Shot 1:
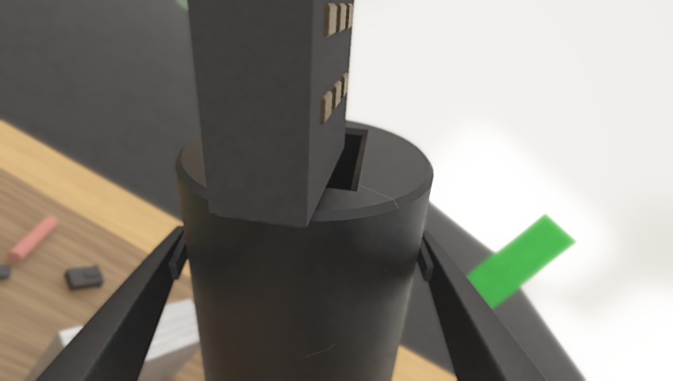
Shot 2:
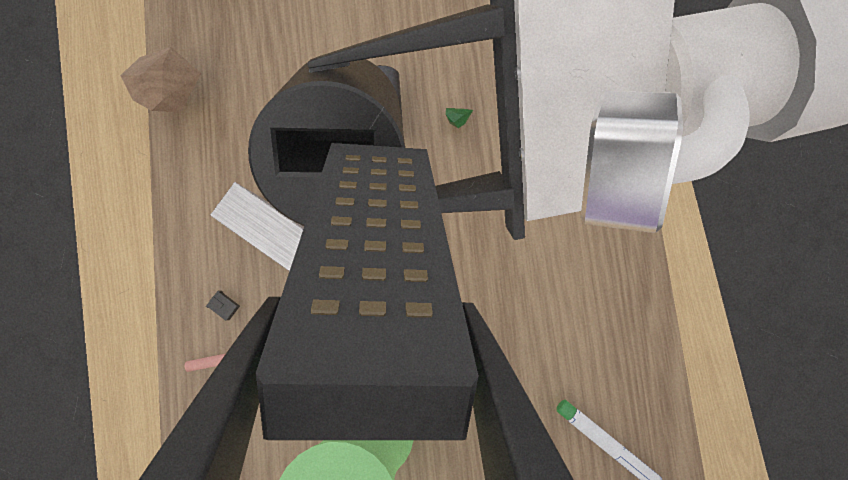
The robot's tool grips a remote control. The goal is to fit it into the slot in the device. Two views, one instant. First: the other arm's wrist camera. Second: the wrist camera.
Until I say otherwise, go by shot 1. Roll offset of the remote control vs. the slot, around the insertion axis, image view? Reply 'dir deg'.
cw 2
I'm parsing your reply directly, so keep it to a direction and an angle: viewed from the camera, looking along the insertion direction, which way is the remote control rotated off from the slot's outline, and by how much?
clockwise 2°
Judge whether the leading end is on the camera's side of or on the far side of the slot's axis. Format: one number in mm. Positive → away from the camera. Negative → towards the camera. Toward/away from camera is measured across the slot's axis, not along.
-19.1
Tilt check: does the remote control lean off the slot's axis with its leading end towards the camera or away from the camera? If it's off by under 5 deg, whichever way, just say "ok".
ok
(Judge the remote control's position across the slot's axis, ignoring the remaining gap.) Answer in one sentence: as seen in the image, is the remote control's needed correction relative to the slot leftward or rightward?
Its needed correction is rightward.
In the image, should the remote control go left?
No
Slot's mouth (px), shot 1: (324, 150)
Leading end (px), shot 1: (290, 178)
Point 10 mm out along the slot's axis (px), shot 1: (326, 109)
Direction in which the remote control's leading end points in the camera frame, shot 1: [-0.06, 0.89, 0.45]
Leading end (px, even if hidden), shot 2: (378, 164)
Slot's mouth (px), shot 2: (325, 153)
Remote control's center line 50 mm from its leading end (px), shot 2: (376, 224)
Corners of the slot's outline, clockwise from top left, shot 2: (274, 131), (373, 133), (374, 174), (278, 173)
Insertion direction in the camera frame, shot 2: [-0.08, -0.48, 0.88]
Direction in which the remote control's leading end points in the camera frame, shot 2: [-0.07, -0.48, 0.87]
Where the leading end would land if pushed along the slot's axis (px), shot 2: (378, 163)
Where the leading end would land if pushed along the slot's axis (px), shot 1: (290, 184)
